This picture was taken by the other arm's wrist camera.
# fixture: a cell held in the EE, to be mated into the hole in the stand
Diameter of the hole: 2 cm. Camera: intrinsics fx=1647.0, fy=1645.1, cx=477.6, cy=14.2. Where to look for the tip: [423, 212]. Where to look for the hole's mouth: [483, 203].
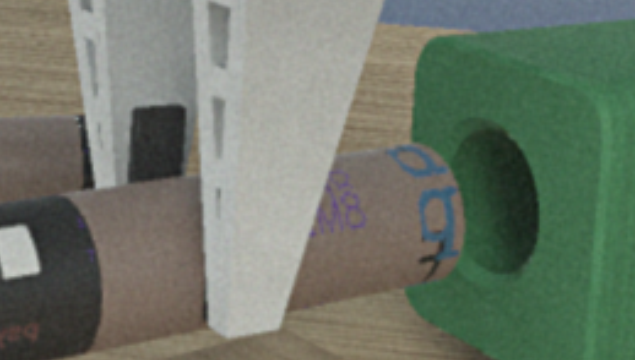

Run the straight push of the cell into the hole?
Yes. It's lined up and straight, so slide it straight in.
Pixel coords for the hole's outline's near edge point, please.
[529, 195]
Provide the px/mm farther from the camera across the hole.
4.5
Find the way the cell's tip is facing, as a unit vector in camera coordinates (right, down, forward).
[0.78, -0.07, 0.62]
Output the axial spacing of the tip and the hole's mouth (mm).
10 mm
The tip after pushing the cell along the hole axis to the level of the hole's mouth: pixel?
[482, 202]
